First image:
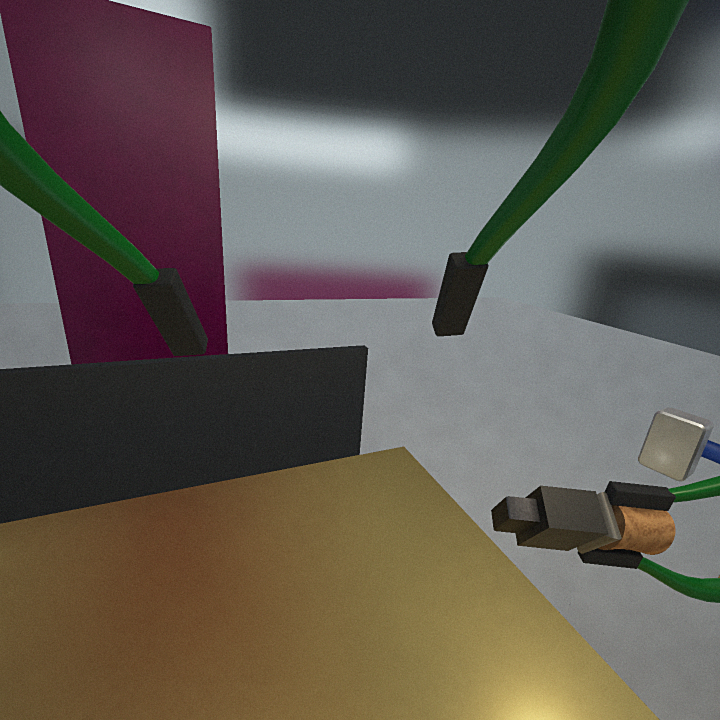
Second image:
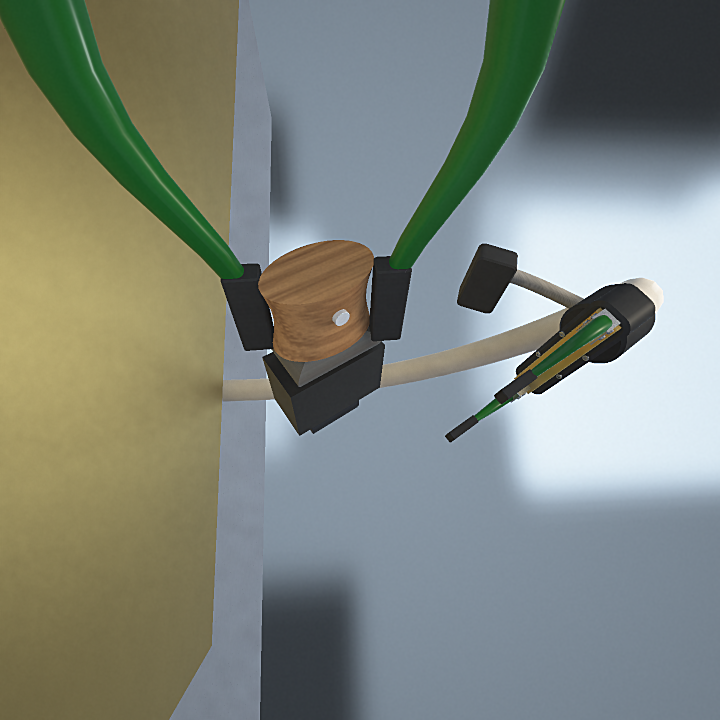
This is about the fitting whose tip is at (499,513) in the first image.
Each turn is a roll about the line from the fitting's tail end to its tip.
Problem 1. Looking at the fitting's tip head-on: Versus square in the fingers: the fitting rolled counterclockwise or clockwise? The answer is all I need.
Clockwise
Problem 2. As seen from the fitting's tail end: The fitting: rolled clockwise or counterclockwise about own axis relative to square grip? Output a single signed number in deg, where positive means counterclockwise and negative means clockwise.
+29
